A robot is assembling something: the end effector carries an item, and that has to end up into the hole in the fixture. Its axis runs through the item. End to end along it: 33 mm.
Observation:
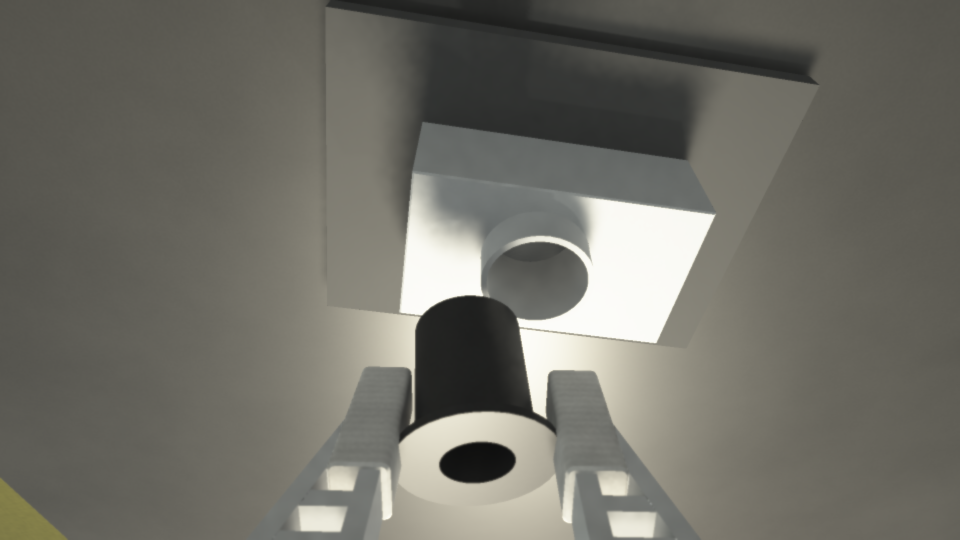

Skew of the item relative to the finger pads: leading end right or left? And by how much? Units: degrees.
5° left
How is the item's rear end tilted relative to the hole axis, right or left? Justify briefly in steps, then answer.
Leading end at [467, 332]
30 mm back along its center line: [476, 448]
If it were straight, that would be at [462, 442]
The difference has a component of 13.0 px right
At about 5.23 px/mm, that's 13.0 / 5.23 = 2.5 mm
Its rear end leans asin(2.5 / 30) = 5° that way, so its leading end points left
=> right
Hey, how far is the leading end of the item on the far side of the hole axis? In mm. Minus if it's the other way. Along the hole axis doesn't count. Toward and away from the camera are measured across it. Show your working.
Leading end at [467, 332], hole at [537, 283]
Gap along the axis ≈ 11.4 mm
Pushed straight in, it lands at [468, 300]
Its miss has a component of 15.4 px farther from the camera
Scale that way ≈ 3.19 px/mm
Offset = 15.4 / 3.19 = 4.8 mm
=> 4.8
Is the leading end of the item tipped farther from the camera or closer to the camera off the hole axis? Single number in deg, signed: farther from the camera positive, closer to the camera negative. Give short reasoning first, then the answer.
Leading end at [467, 332]
30 mm back along its center line: [476, 448]
If it were straight, that would be at [462, 442]
The difference has a component of 6.2 px farther from the camera
At about 3.22 px/mm, that's 6.2 / 3.22 = 1.9 mm
Its rear end leans asin(1.9 / 30) = 4° that way, so its leading end points closer to the camera
=> -4
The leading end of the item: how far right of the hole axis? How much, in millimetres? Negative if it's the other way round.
-16.6
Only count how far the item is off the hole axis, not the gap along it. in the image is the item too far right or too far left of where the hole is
too far left
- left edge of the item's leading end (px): [415, 337]
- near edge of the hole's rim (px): [538, 241]
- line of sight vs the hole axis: 39°
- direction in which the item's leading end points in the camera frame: [-0.07, -0.66, 0.75]
